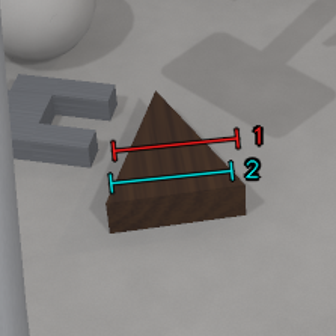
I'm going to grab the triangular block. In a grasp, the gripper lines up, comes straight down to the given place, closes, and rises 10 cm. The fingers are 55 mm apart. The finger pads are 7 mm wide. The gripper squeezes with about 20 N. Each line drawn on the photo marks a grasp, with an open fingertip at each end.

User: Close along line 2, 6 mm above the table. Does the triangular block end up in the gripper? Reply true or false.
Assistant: true
